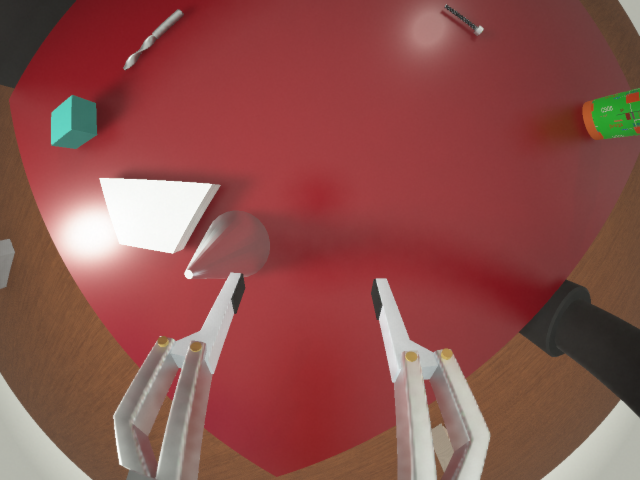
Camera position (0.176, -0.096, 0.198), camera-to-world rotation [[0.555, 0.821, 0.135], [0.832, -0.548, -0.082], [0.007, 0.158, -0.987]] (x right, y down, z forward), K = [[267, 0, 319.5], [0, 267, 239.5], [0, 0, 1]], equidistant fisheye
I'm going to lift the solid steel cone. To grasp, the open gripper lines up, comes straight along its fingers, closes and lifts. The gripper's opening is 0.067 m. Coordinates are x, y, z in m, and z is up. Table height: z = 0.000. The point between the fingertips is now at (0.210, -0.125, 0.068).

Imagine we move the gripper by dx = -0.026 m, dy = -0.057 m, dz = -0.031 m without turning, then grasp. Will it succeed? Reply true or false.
false

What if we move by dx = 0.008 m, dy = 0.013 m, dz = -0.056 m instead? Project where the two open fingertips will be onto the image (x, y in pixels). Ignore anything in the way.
(285, 257) and (377, 260)

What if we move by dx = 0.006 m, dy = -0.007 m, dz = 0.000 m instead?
(241, 297) and (366, 302)
